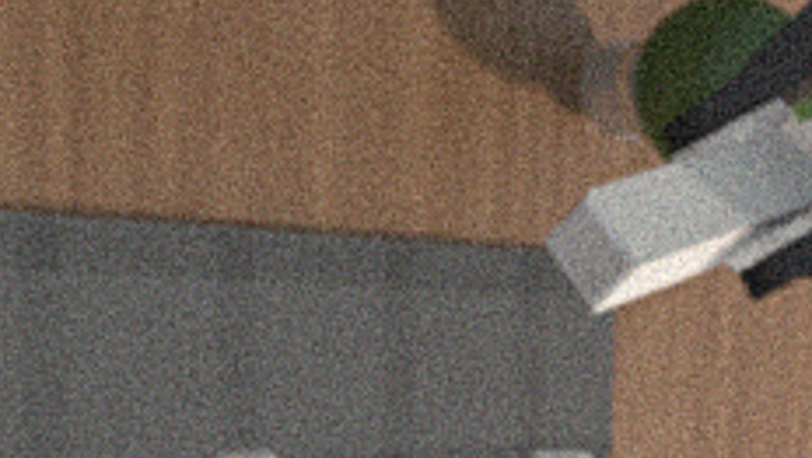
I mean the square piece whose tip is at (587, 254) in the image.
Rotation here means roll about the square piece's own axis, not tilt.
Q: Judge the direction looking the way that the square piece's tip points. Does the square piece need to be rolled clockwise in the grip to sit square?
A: No

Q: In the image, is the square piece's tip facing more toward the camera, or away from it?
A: Toward

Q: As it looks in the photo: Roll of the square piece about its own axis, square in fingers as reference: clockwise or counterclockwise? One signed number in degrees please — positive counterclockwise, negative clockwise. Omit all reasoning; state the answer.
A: +9.0
